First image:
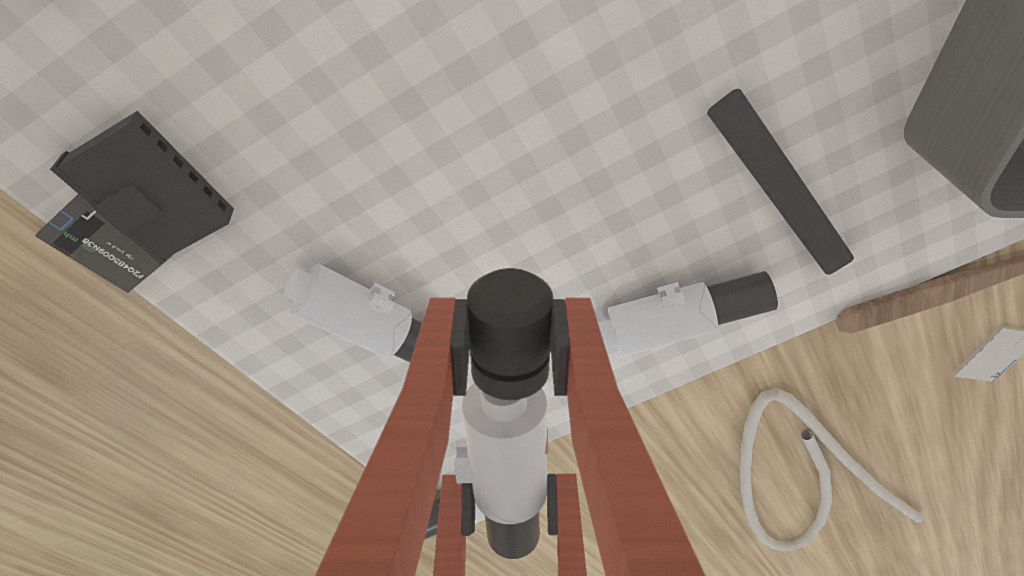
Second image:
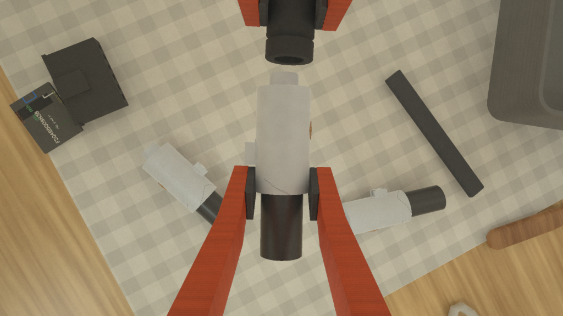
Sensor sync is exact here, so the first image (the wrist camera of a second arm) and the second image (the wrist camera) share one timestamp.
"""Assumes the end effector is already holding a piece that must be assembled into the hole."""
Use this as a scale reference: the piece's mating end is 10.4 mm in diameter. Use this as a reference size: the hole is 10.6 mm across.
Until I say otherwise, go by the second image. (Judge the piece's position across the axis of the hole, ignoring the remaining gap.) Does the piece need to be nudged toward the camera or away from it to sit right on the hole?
Away from it
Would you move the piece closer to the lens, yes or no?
No
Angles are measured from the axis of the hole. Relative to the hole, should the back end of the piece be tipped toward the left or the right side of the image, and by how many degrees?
Toward the left side, 2 degrees
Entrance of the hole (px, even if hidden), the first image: [510, 370]
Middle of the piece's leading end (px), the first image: [503, 388]
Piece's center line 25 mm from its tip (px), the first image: [507, 453]
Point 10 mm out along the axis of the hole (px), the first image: [510, 399]
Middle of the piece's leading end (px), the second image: [284, 74]
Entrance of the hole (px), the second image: [288, 60]
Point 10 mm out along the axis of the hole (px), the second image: [287, 88]
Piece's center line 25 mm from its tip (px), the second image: [282, 144]
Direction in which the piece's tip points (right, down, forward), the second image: [0.02, -1.00, -0.04]
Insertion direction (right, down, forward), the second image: [0.05, -1.00, -0.04]
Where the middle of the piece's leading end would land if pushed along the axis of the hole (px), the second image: [284, 59]
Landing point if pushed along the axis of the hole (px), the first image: [503, 373]
